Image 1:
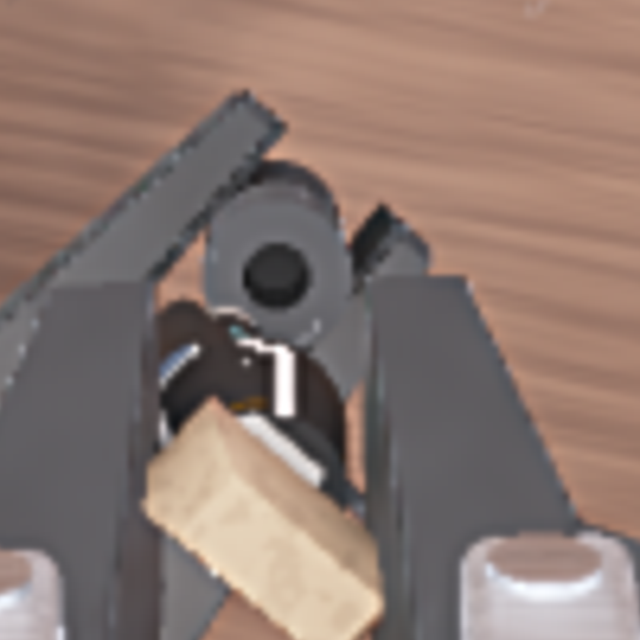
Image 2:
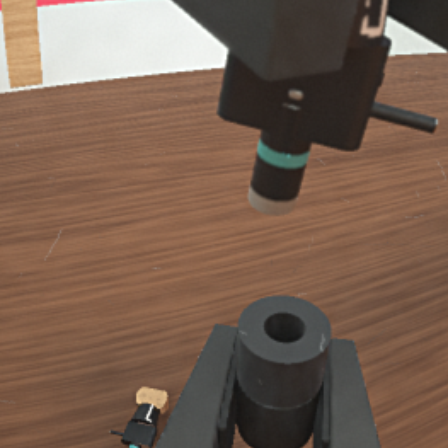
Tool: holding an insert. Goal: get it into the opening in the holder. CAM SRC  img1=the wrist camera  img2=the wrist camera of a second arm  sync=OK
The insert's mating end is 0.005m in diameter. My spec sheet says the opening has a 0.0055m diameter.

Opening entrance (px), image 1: [276, 277]
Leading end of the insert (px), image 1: [224, 341]
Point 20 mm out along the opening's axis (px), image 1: [279, 332]
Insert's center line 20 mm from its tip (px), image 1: [249, 439]
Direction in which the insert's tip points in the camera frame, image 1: [-0.11, -0.10, 0.99]
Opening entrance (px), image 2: [284, 327]
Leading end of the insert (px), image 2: [271, 201]
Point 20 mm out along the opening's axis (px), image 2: [298, 200]
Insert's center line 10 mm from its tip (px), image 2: [292, 114]
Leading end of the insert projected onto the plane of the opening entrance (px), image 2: [261, 340]
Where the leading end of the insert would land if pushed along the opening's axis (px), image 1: [228, 281]
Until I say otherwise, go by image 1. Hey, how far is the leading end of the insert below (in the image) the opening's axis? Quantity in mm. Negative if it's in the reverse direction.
0.3
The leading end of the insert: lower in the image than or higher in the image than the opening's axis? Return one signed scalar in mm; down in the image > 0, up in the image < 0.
0.3
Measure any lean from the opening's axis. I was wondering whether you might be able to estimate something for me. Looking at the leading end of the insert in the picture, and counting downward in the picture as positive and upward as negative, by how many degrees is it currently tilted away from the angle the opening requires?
-4°
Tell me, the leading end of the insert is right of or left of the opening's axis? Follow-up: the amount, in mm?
3.9 mm left
